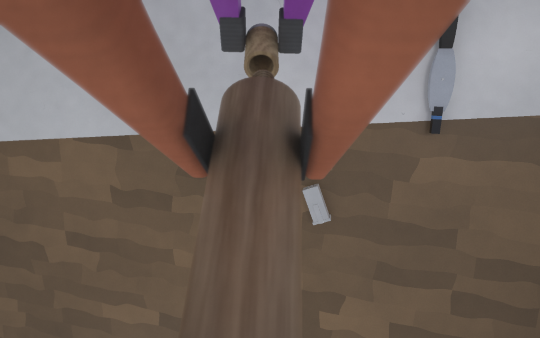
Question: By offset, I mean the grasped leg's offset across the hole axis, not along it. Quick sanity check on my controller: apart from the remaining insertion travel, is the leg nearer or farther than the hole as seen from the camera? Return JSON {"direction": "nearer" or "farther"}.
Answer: {"direction": "farther"}

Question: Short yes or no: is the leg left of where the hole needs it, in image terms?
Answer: No

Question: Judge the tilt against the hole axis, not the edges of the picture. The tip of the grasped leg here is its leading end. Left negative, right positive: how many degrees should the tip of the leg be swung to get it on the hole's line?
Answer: -3°
